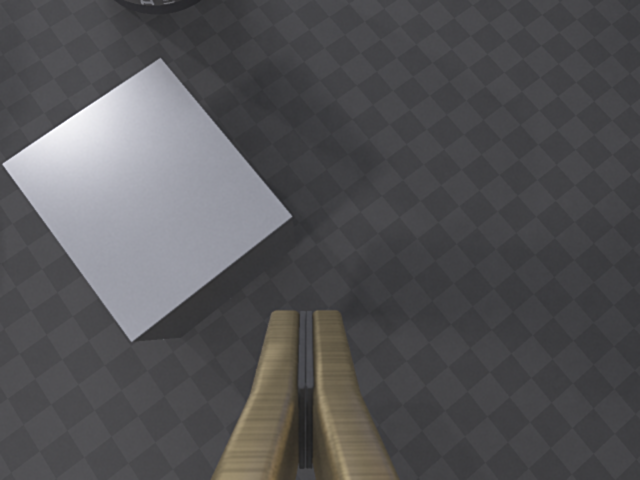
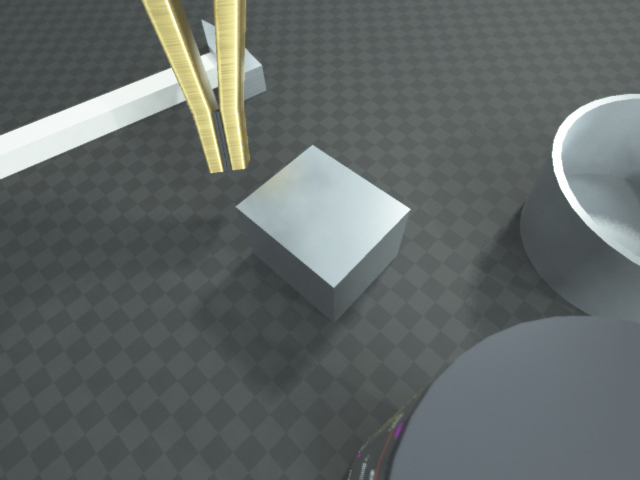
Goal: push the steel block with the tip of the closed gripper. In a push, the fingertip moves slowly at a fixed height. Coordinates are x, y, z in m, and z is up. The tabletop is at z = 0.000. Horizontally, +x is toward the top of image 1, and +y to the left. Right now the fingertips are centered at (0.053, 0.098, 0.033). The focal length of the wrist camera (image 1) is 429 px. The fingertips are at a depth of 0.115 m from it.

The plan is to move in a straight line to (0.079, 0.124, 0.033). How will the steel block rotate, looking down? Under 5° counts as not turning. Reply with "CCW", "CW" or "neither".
neither
